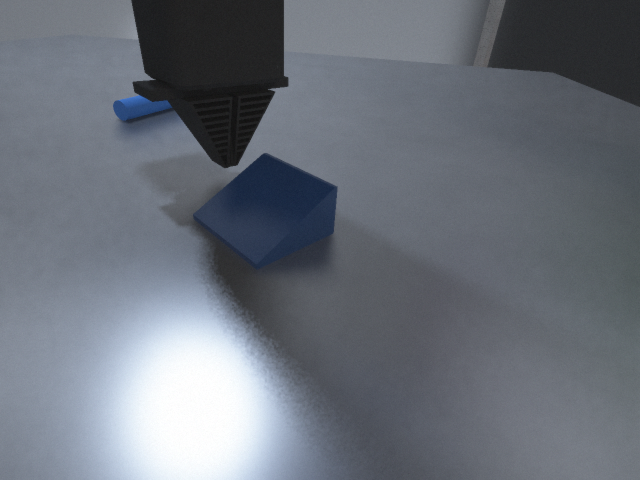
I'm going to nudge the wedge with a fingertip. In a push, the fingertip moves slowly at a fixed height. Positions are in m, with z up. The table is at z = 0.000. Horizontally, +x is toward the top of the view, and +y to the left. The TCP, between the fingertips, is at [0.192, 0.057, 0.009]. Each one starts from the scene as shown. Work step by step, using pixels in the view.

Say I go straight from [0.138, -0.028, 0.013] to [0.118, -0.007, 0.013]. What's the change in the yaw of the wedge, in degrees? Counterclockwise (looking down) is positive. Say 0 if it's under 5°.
Center of mass: [272, 207]
Path: [360, 201] to [321, 217]
Looking along the push, its line passes 0.029 m left of the center of mass.
Pushing on the left turns it clockwise.
Answer: -27

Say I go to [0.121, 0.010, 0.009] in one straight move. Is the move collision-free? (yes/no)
Path of the gripper's tip: [224, 162] to [287, 219]
Height above the table: 0.009 m to 0.009 m
After 0.028 m, a finger hits the wedge at [266, 153].
Answer: no

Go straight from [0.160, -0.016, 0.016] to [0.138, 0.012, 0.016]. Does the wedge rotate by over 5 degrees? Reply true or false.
Center of mass: [272, 207]
Path: [337, 177] to [285, 191]
The line of the push goes through the center of mass.
That leaves almost no lever to turn it.
Answer: false

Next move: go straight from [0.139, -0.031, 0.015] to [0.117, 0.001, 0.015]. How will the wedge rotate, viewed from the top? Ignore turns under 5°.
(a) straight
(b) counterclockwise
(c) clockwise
Center of mass: [272, 207]
Path: [365, 197] to [305, 214]
Looking along the push, its line passes 0.023 m left of the center of mass.
Pushing on the left turns it clockwise.
Answer: c

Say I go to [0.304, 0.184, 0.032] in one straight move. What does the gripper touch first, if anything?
Path of the gripper's tip: [224, 162] to [105, 83]
Height above the table: 0.009 m to 0.032 m
Nothing is in the way.
Answer: Nothing
